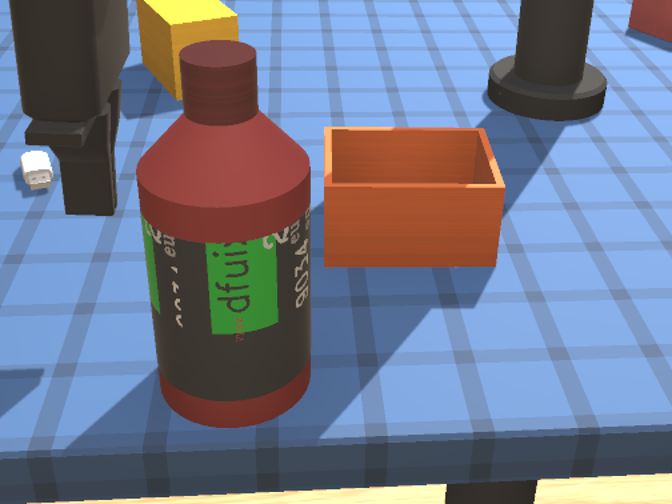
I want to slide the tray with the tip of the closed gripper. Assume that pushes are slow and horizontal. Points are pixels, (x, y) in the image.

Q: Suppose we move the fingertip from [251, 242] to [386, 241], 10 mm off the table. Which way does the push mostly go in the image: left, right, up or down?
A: right

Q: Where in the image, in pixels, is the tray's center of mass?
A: [406, 201]

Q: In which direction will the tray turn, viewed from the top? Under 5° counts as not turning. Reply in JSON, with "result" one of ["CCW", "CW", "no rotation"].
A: {"result": "CCW"}
